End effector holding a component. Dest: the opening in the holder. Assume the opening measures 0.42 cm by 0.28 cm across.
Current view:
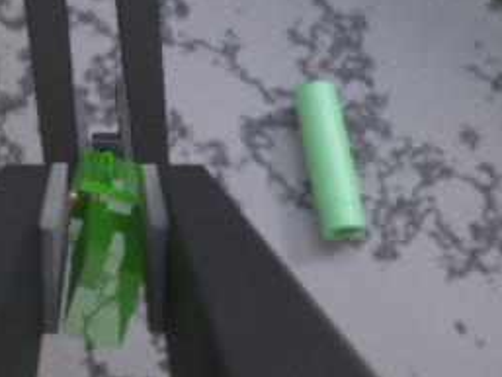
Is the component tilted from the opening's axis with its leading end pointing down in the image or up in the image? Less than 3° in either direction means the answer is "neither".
Up
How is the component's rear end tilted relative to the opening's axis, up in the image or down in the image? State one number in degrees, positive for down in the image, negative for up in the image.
12
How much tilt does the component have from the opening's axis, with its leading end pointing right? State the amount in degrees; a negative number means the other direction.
0
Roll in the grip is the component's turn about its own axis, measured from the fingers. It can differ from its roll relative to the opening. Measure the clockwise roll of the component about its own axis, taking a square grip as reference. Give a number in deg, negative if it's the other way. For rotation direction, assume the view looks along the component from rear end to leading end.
17
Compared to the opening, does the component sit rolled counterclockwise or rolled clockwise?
Clockwise
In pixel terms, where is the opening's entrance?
(105, 160)
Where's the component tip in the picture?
(105, 160)
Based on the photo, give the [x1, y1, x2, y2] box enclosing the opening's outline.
[97, 148, 113, 172]
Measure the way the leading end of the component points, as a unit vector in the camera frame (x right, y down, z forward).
[-0.02, -0.24, 0.97]
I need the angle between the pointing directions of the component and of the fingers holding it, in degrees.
0°
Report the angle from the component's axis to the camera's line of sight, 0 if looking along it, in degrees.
17°
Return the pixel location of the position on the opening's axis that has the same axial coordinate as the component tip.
(105, 160)
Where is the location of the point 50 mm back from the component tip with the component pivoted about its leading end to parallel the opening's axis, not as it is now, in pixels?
(105, 201)
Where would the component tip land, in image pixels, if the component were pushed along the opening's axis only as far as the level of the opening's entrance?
(105, 159)
